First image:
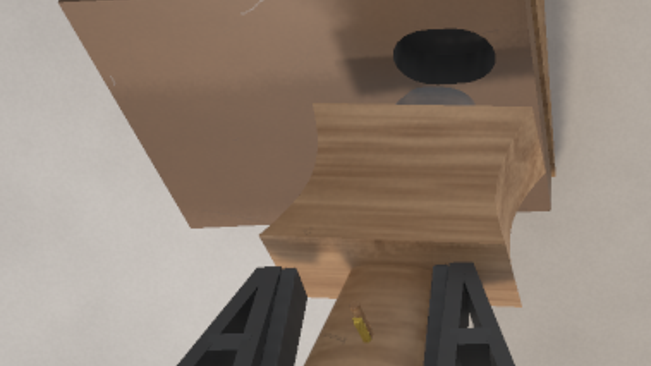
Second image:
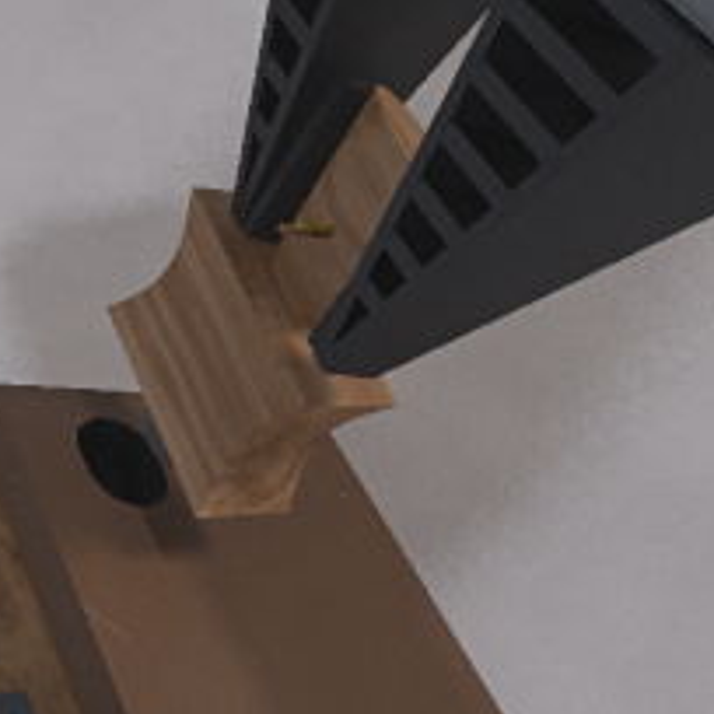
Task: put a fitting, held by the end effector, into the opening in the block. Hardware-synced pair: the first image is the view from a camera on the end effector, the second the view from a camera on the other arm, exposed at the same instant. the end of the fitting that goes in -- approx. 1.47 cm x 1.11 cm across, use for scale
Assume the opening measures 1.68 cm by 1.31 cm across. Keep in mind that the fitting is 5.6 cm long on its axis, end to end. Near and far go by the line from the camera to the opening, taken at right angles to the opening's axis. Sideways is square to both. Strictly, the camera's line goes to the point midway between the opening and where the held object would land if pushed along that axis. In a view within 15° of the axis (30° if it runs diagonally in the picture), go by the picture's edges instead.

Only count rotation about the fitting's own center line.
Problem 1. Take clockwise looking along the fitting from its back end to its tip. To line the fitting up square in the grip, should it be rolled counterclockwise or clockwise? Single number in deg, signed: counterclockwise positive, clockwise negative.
-6
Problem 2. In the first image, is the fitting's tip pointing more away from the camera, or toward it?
Away
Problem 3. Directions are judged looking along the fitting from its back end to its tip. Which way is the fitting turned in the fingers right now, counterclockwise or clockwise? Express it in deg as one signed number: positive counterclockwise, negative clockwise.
+6
